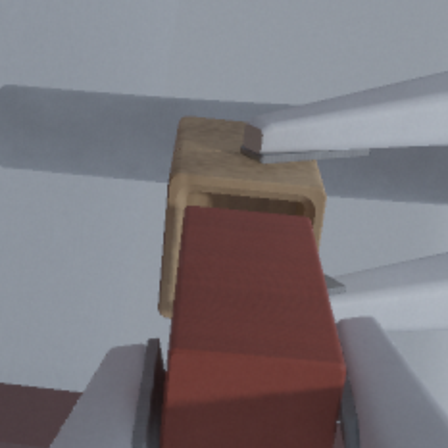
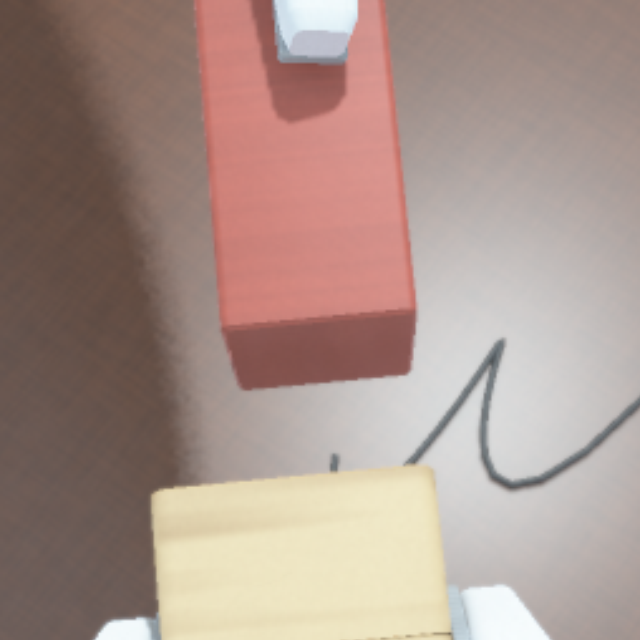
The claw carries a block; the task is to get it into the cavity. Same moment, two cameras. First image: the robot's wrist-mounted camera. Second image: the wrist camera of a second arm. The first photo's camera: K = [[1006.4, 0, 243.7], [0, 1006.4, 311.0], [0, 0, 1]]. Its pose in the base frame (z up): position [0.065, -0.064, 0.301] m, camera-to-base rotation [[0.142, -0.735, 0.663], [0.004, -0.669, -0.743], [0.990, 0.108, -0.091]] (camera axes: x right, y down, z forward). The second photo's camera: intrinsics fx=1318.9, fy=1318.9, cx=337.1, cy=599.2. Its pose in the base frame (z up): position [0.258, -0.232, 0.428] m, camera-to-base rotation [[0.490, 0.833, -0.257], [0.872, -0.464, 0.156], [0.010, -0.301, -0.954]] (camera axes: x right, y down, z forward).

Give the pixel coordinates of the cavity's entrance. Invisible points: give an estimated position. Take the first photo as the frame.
[240, 255]
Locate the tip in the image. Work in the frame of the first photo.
[241, 269]
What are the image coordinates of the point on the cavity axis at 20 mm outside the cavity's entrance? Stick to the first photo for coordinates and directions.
[241, 295]
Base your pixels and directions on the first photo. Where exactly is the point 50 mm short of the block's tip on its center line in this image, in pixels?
[247, 407]
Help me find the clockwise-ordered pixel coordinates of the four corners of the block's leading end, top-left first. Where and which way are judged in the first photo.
[186, 206], [308, 218], [293, 328], [176, 317]
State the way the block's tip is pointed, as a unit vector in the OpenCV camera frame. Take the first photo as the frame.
[-0.02, -0.41, 0.91]
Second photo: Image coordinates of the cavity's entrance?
[298, 508]
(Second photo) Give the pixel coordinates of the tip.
[322, 354]
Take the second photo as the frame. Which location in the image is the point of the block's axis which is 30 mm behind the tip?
[301, 126]
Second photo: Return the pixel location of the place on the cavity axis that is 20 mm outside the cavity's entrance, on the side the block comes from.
[283, 348]
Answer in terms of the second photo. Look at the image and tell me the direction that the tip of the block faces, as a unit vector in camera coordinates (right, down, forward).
[0.09, 0.98, -0.16]
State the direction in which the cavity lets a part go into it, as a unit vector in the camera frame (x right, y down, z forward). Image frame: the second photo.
[0.09, 0.98, -0.16]
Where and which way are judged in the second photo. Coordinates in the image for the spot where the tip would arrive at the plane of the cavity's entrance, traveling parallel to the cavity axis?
[336, 505]
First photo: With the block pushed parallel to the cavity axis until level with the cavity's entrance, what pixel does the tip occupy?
[240, 233]
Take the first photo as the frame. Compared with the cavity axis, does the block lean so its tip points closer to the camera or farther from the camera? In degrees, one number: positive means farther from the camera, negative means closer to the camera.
0.2
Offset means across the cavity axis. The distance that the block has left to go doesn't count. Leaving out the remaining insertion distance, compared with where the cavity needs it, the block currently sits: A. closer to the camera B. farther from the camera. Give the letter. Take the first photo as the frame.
A
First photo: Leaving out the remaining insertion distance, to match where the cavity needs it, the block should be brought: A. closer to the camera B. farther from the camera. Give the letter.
B
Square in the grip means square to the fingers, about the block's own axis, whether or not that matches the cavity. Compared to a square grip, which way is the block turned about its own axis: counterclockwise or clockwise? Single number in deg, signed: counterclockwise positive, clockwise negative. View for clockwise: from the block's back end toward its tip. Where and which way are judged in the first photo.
-13.5
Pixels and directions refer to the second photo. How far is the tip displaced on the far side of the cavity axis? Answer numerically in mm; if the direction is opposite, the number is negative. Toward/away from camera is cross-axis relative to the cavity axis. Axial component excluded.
0.5
